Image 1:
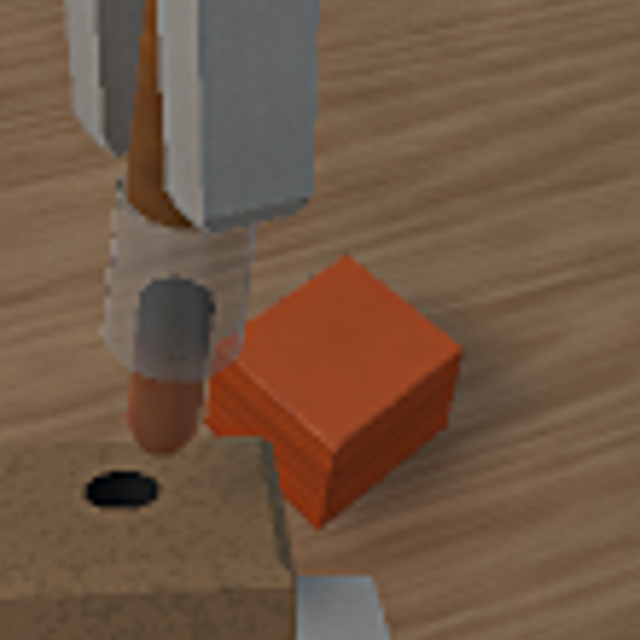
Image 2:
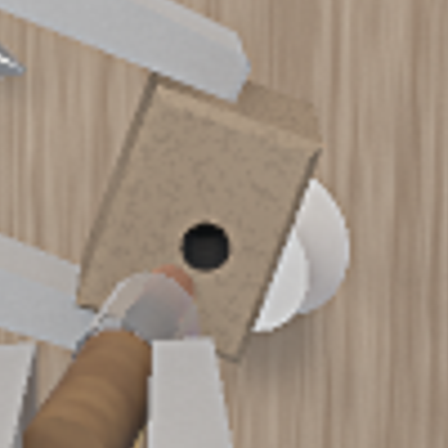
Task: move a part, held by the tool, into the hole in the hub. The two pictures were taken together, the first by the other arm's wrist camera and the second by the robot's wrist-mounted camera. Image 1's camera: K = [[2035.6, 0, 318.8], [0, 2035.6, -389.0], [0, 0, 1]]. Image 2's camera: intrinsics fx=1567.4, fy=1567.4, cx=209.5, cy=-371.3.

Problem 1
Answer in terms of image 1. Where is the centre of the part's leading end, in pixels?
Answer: (160, 440)
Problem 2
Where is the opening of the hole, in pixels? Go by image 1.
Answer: (122, 490)
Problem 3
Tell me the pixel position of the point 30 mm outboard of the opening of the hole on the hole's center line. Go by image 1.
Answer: (126, 123)
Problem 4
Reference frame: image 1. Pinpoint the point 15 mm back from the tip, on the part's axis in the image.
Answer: (179, 279)
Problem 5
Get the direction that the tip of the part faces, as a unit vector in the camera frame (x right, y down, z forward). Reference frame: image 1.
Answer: [-0.12, 0.94, 0.31]
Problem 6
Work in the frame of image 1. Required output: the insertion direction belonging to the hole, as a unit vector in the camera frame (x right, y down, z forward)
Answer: [-0.02, 1.00, 0.08]
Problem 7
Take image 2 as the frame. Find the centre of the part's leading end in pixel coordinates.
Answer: (175, 282)
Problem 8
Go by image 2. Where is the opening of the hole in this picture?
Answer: (205, 247)
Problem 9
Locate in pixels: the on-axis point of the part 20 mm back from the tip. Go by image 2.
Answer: (127, 362)
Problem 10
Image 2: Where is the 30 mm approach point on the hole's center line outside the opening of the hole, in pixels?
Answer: (209, 373)
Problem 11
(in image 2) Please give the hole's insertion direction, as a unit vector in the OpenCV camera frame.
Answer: [-0.02, -0.04, 1.00]
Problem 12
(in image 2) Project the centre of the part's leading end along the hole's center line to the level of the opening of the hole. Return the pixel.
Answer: (176, 261)
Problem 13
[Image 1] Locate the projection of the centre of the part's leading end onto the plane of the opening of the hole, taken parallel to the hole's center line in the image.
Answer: (159, 506)
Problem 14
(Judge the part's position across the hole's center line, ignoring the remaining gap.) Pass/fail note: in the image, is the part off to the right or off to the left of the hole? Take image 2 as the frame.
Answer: Off to the left
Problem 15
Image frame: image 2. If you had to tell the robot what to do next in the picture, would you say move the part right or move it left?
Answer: I'd say move it right.
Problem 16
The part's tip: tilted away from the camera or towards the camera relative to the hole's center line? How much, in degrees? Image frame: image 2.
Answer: 1° away
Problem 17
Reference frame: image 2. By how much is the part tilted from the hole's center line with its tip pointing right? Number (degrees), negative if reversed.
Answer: 15
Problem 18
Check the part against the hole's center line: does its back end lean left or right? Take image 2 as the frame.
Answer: left
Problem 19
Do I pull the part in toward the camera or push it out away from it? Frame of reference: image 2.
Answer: Pull it in toward the camera, 2 mm.
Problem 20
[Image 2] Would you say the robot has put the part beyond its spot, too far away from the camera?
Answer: Yes
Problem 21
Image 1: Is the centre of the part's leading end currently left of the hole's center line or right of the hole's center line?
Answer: right
